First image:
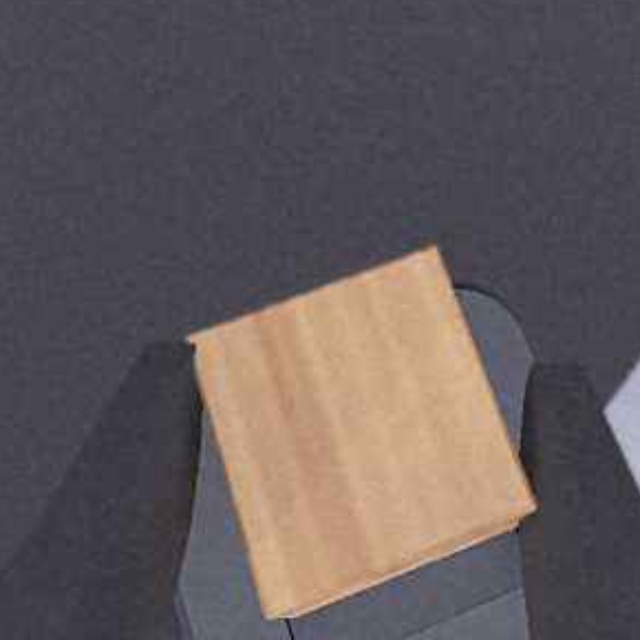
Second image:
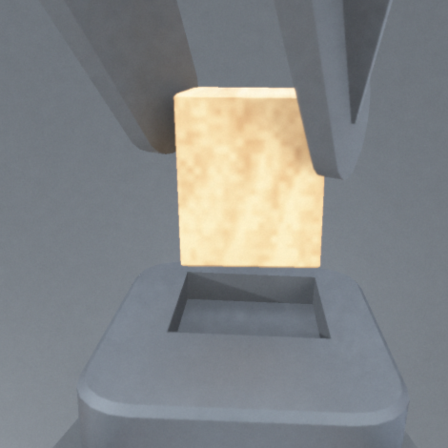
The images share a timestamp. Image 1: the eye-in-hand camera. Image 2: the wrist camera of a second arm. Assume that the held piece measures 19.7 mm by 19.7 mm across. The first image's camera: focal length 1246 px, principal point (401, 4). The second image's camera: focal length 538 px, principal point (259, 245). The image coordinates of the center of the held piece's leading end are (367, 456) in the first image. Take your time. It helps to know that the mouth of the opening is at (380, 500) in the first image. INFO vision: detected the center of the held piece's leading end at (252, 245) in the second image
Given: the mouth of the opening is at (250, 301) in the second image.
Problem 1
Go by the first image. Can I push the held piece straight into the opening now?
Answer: Not yet. Move the held piece 1 mm right and 3 mm toward the bottom of the picture. Then push it straight in.
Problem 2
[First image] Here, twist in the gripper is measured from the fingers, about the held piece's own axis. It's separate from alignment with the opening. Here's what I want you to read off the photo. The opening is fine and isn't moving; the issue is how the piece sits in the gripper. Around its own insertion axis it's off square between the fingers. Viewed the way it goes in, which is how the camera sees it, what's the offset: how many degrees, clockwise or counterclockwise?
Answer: 23 degrees counterclockwise
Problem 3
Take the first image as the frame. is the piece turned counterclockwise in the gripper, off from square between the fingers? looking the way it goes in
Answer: yes
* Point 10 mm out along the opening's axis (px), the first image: (381, 489)
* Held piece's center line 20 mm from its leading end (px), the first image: (357, 426)
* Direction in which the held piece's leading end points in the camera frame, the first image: [0.01, 0.44, 0.90]
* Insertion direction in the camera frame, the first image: [-0.02, 0.45, 0.89]
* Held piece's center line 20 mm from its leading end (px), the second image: (252, 116)
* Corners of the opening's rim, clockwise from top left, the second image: (187, 271), (314, 277), (331, 338), (166, 332)
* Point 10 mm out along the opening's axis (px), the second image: (253, 241)
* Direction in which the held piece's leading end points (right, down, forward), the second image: [-0.01, 0.95, 0.32]
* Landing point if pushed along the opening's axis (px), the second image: (250, 293)
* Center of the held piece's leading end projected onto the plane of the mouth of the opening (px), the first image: (367, 467)
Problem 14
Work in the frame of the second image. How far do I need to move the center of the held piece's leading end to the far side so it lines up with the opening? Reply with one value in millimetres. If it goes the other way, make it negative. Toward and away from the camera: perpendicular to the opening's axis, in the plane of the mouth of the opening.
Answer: -3
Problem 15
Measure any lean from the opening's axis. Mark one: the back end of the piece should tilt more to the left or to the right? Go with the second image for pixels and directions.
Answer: right
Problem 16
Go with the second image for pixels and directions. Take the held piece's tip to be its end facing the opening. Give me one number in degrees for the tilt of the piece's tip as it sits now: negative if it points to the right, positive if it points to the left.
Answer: -2°
